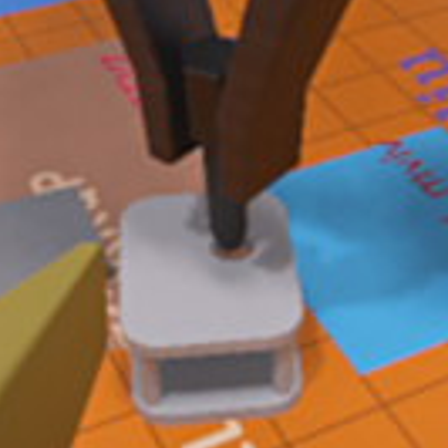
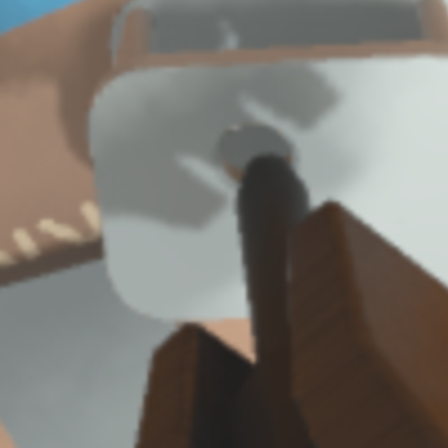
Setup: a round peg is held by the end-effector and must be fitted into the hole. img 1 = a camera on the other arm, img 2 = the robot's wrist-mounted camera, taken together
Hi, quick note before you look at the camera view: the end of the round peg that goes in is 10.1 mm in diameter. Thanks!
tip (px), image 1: (230, 242)
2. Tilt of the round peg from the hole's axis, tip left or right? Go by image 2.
left
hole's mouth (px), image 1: (232, 245)
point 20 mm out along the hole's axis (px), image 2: (254, 253)
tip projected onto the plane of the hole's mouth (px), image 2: (267, 162)
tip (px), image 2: (267, 174)
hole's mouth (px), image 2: (255, 159)
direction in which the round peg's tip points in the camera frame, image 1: [0.00, 0.64, 0.77]
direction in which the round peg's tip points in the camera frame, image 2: [-0.07, -0.41, 0.91]
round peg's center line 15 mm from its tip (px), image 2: (280, 245)
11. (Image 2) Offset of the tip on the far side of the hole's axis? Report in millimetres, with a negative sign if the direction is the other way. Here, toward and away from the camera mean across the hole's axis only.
0.5
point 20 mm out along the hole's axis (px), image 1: (229, 184)
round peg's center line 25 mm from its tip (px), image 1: (224, 170)
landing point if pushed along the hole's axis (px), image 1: (230, 250)
